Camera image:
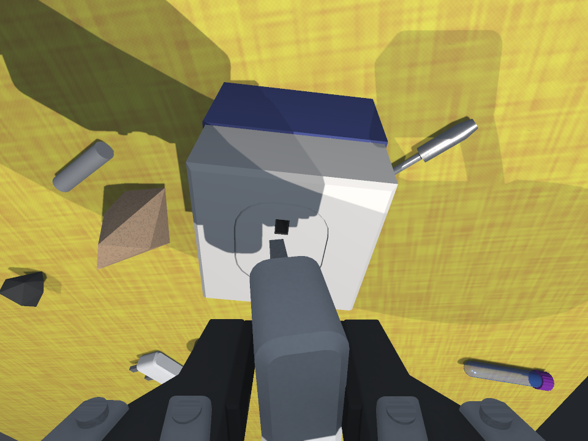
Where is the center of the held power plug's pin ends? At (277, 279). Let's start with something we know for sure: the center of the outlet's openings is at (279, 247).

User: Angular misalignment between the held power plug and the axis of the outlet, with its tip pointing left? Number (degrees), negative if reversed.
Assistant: 9
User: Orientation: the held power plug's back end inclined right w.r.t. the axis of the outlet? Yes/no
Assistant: Yes
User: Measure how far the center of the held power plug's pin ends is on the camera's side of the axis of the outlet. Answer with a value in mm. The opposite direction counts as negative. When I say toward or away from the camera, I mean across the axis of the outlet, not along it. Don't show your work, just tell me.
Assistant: 17.0
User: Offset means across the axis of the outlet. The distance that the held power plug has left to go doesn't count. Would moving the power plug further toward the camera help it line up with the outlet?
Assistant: No
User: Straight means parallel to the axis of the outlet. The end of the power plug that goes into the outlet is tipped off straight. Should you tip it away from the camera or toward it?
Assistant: toward
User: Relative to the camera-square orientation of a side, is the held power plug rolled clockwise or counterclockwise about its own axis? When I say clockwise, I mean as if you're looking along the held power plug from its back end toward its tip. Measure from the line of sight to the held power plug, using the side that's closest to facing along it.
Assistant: Clockwise
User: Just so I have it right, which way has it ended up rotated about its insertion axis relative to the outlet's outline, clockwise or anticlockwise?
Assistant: Anticlockwise
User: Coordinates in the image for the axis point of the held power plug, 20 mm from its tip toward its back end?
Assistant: (286, 327)
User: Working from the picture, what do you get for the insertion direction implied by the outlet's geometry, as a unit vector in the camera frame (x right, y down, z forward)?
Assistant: [0.04, -0.66, 0.75]
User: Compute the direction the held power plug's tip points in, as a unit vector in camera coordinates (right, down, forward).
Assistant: [-0.15, -0.45, 0.88]
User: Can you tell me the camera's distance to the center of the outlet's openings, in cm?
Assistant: 13.6 cm
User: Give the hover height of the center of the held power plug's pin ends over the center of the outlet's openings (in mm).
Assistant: 29.7
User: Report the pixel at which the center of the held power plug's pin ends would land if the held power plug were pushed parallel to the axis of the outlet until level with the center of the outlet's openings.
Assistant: (283, 215)
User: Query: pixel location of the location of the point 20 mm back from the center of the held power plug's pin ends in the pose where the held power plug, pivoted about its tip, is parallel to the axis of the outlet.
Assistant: (272, 340)
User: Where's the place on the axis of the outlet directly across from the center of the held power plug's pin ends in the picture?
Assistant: (273, 311)
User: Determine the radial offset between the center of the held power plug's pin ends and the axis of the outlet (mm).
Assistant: 17.0
